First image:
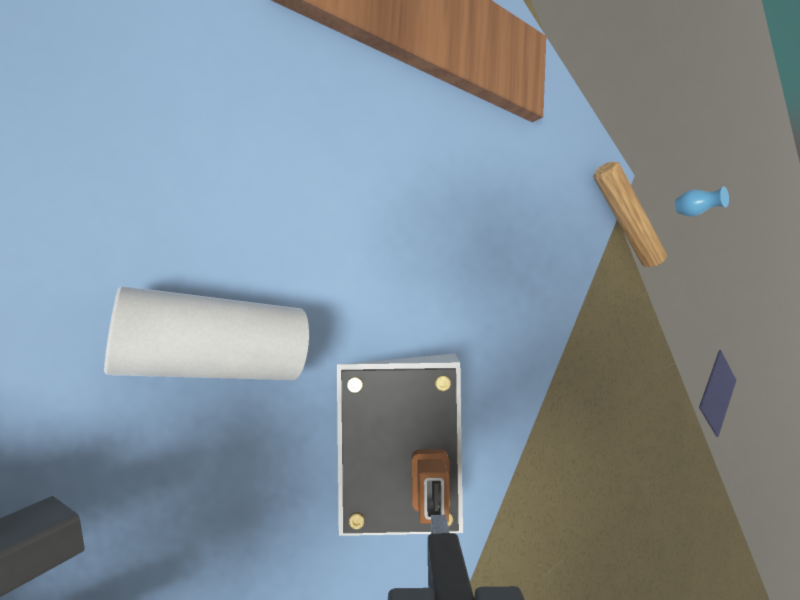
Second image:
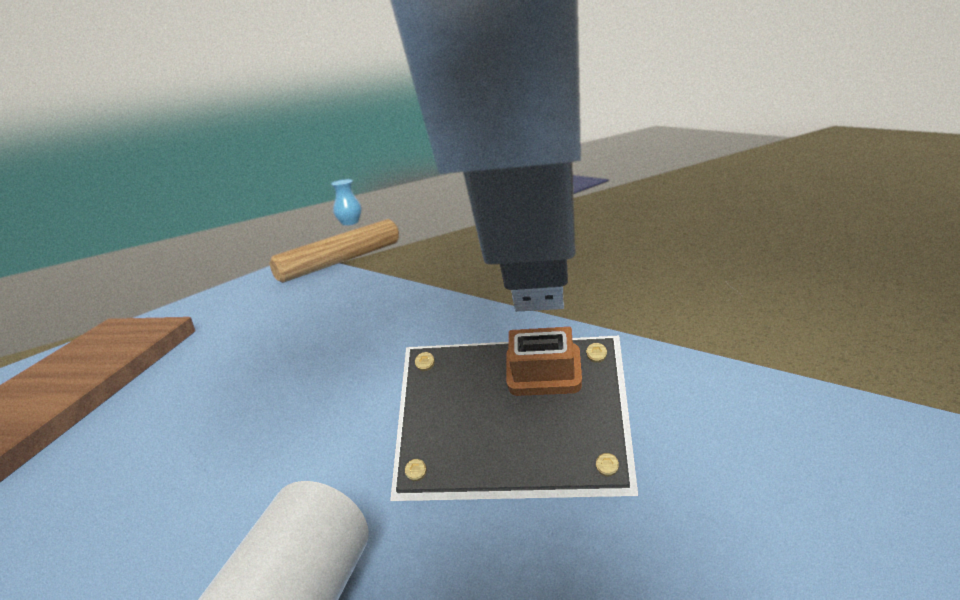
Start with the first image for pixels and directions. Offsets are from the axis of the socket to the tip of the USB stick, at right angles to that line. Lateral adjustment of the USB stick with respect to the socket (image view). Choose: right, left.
Right
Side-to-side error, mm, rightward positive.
-0.9 mm
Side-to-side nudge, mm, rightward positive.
0.9 mm
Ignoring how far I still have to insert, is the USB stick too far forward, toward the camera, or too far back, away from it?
It's too far back.
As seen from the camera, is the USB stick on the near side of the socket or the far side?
far
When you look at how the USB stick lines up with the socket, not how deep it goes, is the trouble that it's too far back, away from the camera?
Yes
